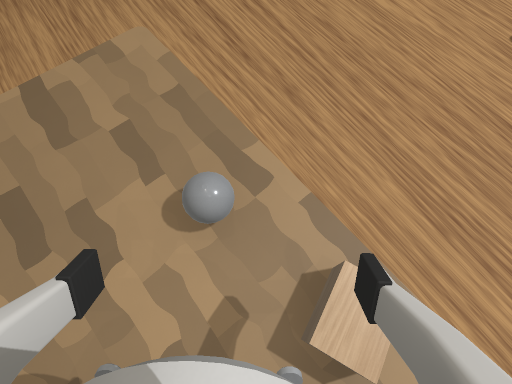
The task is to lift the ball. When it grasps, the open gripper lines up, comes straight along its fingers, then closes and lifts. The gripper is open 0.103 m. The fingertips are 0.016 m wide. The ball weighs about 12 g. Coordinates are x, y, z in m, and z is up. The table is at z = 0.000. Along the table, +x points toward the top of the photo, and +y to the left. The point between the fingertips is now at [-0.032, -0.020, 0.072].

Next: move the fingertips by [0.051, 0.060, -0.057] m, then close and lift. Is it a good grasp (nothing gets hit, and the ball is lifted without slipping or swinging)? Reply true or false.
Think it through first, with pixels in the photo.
Open fingertips: [68, 202] and [225, 204]
Their height above the table: 0.015 m
Way in: a finger hits the ball at [224, 204].
Answer: false

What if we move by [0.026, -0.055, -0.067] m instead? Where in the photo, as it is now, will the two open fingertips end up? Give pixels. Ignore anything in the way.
[244, 243] and [401, 246]

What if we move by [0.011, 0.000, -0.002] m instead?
[109, 241] and [351, 245]

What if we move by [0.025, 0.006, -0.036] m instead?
[132, 232] and [318, 235]

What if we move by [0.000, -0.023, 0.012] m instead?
[148, 263] and [429, 267]

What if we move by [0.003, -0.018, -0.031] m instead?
[168, 271] and [370, 274]

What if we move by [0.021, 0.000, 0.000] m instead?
[112, 218] and [349, 221]

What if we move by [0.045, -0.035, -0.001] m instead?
[197, 170] and [416, 174]

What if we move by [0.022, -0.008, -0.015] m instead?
[142, 226] and [355, 230]
